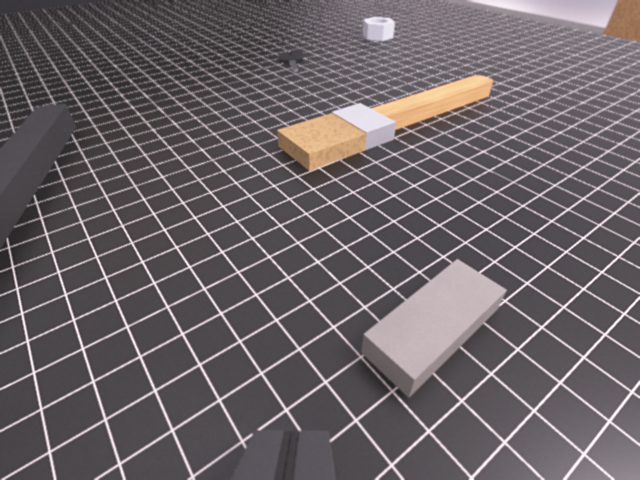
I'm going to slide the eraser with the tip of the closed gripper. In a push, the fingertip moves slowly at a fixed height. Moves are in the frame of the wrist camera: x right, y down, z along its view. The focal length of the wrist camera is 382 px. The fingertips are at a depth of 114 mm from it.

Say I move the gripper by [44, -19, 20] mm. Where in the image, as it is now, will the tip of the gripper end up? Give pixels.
[422, 365]

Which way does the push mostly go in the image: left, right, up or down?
right

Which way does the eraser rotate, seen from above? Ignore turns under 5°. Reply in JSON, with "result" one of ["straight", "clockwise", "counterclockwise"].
{"result": "counterclockwise"}
